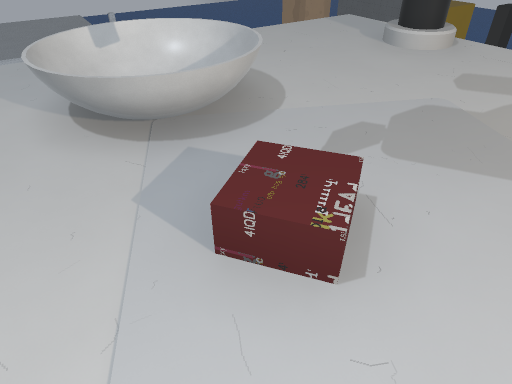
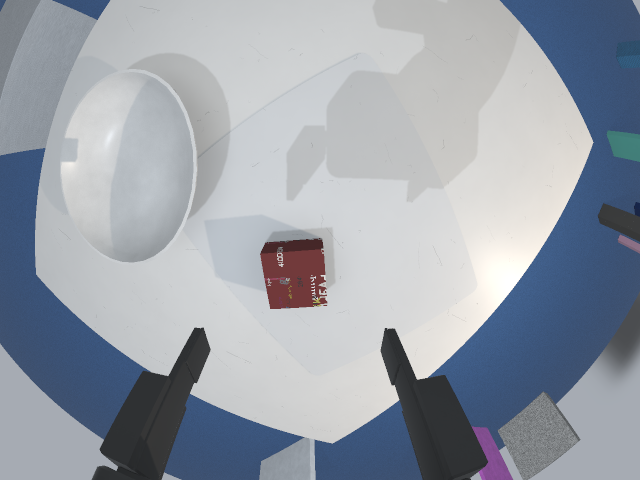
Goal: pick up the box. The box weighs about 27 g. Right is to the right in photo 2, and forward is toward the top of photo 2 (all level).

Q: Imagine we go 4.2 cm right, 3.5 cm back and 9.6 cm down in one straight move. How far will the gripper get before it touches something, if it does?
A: All the way
